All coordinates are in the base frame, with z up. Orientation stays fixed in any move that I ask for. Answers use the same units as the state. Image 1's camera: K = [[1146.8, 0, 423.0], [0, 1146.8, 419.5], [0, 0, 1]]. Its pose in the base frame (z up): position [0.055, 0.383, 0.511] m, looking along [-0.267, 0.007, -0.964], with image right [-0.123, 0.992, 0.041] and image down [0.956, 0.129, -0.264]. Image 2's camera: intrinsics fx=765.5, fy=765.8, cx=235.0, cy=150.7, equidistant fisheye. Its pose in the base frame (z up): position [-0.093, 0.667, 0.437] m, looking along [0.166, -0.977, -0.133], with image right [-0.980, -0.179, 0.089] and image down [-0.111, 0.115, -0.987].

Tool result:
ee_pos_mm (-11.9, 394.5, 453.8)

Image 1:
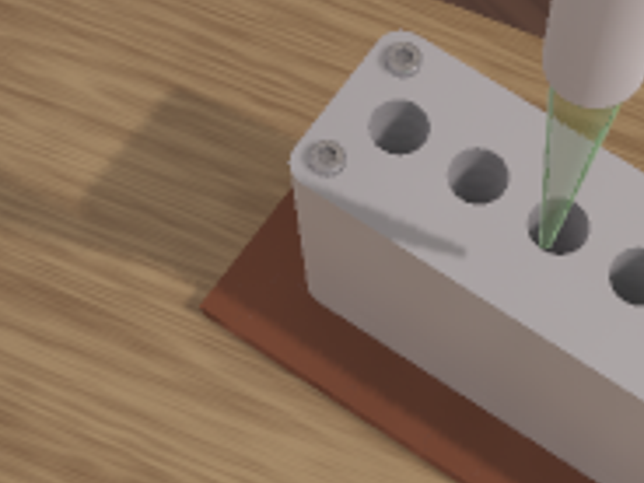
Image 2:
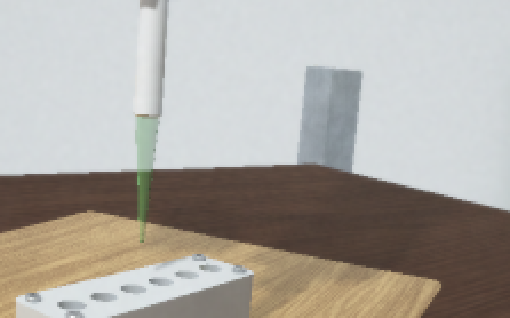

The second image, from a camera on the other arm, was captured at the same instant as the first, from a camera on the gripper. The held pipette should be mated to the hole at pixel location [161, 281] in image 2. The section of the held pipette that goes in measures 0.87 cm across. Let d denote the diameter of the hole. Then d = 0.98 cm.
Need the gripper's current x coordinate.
-11.9 mm
